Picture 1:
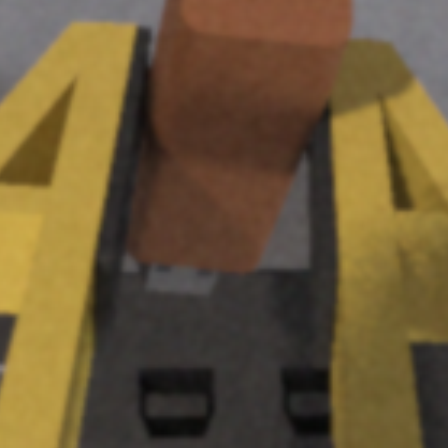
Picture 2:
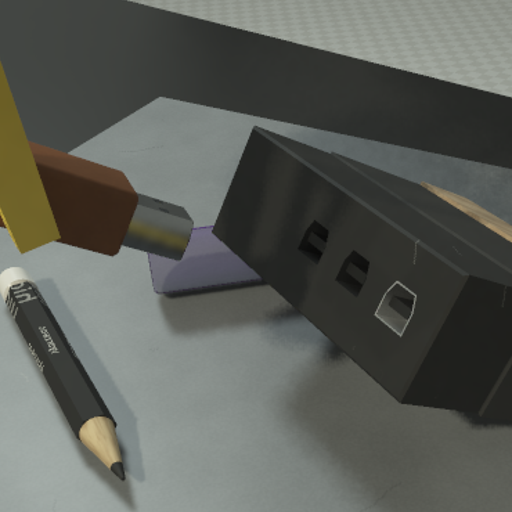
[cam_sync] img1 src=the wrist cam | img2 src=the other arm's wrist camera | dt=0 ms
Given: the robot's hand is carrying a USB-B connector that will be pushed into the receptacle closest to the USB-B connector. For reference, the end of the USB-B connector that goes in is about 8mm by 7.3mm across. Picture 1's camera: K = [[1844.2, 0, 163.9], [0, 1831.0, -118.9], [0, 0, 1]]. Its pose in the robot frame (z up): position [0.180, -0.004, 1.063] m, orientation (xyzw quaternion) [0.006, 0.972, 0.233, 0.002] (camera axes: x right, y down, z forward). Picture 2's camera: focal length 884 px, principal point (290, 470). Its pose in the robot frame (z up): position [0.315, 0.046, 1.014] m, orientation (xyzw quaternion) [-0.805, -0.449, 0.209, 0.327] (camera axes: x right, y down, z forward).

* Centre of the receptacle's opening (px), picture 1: (176, 403)
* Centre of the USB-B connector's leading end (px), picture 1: (179, 253)
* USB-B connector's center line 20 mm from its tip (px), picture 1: (207, 163)
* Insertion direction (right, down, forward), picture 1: [0.02, 0.53, 0.85]
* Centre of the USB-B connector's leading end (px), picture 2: (182, 233)
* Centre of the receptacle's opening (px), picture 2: (353, 272)
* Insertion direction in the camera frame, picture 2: [0.76, 0.04, 0.65]
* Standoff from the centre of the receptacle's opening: 42 mm
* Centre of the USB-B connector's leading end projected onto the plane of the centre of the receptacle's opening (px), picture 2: (349, 275)
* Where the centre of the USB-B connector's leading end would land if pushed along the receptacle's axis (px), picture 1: (183, 393)
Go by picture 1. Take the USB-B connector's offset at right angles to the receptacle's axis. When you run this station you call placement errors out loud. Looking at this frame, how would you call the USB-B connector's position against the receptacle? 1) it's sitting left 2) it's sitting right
2
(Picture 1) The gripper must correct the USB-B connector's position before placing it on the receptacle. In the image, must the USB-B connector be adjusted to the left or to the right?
To the left
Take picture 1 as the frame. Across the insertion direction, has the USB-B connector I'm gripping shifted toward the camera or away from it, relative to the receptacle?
It has shifted away from the camera.
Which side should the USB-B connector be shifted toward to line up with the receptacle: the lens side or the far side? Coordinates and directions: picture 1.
the lens side
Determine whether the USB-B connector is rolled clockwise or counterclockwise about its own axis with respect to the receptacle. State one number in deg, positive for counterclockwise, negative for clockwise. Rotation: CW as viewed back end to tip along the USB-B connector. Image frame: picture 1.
-5
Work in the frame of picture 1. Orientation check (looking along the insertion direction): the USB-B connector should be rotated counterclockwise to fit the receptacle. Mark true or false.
True
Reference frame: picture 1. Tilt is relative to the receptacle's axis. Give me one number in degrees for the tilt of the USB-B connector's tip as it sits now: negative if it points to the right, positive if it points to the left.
+7°
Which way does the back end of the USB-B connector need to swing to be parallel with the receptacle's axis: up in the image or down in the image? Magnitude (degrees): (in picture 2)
2° down
